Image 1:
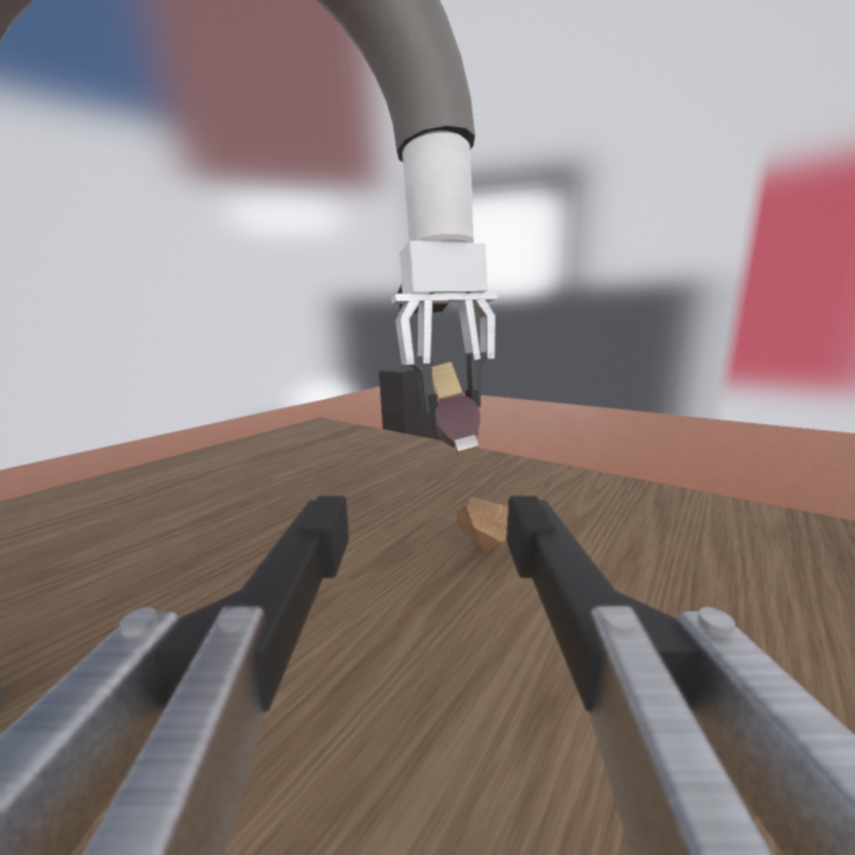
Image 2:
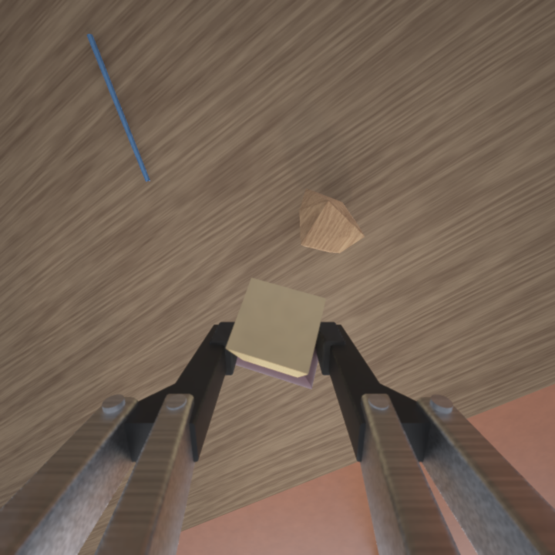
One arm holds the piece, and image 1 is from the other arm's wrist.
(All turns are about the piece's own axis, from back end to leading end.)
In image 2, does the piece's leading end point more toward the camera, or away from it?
Away

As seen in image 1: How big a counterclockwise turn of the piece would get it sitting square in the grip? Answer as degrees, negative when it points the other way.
-17

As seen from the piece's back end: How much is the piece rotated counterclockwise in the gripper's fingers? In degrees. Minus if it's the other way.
-17

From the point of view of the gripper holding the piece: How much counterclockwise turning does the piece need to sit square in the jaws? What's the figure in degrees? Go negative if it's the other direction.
17

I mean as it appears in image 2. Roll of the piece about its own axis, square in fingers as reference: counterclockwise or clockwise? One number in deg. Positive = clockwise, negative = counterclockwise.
17
